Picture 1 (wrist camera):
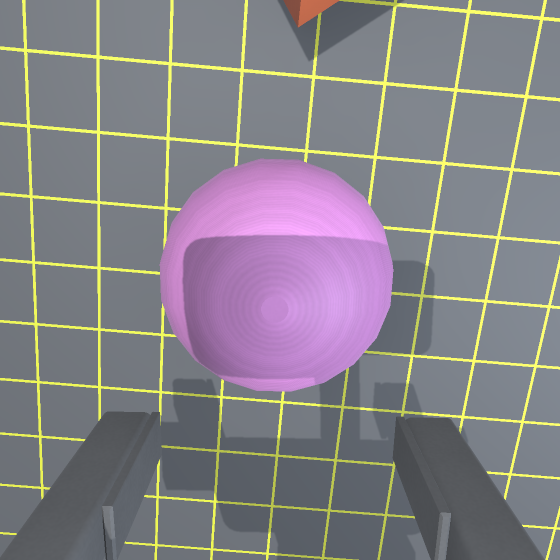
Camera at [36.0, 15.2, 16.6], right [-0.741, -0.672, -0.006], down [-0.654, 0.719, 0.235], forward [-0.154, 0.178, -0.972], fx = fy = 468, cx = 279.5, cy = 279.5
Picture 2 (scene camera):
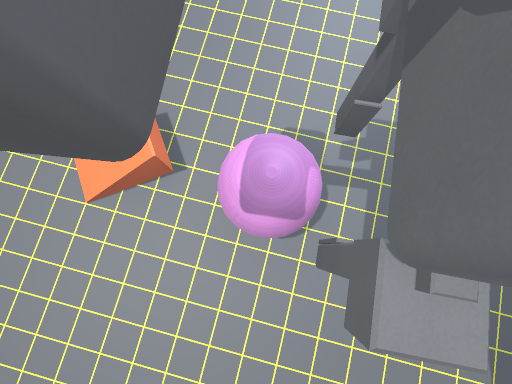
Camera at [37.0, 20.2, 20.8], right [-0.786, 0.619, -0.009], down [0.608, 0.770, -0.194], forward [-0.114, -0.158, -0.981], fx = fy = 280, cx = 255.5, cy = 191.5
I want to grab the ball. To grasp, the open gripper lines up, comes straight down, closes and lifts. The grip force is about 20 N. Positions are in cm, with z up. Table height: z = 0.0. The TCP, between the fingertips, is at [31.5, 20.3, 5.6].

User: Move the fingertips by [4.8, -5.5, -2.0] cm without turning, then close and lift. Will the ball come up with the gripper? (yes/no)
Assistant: no

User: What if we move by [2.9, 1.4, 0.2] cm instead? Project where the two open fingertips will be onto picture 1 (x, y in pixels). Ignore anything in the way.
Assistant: [36, 405] and [276, 409]

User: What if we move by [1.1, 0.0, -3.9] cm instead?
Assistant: [164, 350] and [344, 353]
